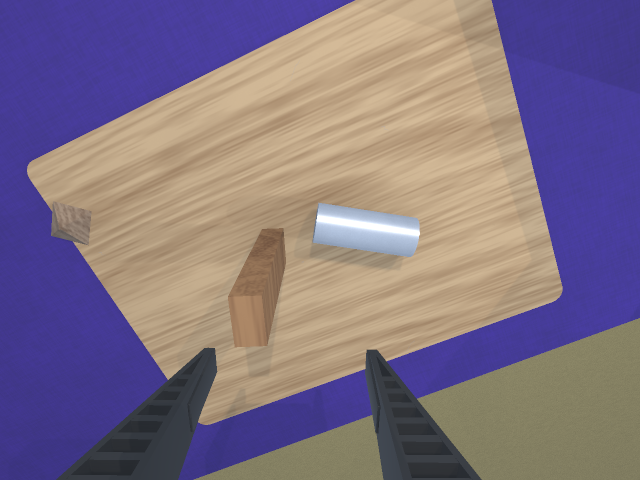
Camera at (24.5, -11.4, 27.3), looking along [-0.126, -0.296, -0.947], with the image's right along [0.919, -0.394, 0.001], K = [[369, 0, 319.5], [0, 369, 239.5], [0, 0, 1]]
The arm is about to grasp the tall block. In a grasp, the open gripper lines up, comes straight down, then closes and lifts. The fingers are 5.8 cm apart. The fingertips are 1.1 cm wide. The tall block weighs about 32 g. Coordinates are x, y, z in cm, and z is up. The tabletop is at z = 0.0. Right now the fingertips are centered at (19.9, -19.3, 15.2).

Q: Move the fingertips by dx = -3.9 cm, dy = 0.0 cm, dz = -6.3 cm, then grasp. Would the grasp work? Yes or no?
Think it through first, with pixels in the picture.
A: Open fingertips: (184, 313) and (288, 314)
Their height above the table: 9.0 cm
Way in: clear.
The fingers overlap it by 2.3 cm from their tips.
Width at the pads: 1.8 cm
Once gripped, the pads press on it head-on.
Weight: about 32 g
Center of mass: (264, 275), 1.0 cm horizontally from the middle of where it's gripped
The pads can hold that.
Answer: Yes
